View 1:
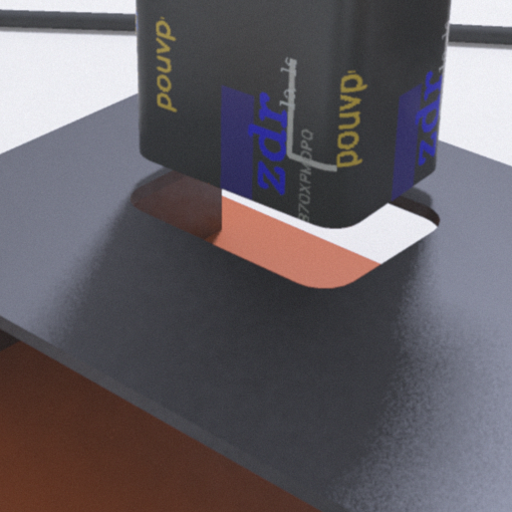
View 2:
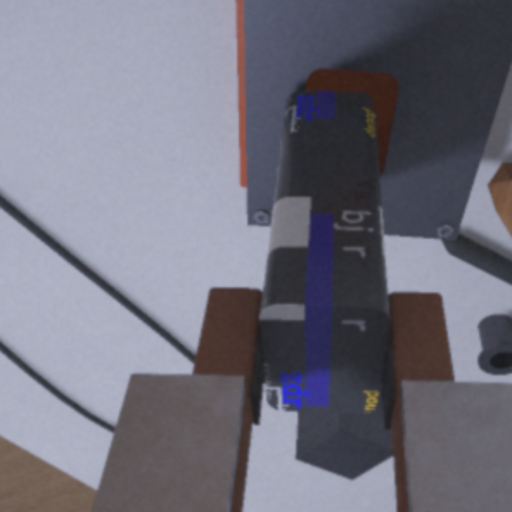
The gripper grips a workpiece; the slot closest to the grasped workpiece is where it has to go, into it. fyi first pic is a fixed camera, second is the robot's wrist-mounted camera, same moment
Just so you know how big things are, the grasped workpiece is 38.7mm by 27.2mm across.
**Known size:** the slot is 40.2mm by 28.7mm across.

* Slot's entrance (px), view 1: (282, 207)
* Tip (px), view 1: (286, 158)
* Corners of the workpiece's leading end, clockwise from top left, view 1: (126, 152), (239, 91), (448, 163), (341, 236)
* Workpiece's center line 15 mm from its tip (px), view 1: (289, 64)
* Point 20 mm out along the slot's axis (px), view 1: (285, 80)
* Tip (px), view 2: (329, 146)
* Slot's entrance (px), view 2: (347, 129)
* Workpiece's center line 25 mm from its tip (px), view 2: (327, 192)
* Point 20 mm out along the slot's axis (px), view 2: (347, 164)
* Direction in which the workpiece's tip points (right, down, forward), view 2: [0.03, -0.72, 0.69]
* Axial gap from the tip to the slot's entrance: 5 mm
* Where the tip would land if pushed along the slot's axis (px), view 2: (329, 138)
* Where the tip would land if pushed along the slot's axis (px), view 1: (285, 185)
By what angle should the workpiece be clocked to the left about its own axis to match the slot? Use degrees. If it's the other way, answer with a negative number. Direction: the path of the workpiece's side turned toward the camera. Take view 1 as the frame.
4
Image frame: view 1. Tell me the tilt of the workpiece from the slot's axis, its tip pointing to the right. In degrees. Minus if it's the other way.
-1
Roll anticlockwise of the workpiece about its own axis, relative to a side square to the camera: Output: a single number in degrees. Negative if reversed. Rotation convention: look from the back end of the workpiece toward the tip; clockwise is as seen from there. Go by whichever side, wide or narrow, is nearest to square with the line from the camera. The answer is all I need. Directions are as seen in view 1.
-36
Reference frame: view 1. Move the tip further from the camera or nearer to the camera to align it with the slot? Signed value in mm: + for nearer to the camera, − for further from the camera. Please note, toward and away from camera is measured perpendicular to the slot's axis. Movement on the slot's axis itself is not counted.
7
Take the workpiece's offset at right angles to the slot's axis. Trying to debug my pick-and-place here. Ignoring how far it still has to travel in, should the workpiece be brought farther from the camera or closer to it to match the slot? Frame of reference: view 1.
Closer
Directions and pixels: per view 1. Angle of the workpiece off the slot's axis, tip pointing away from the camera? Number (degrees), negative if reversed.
1
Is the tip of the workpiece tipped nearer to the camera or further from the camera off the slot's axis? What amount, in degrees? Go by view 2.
1° further
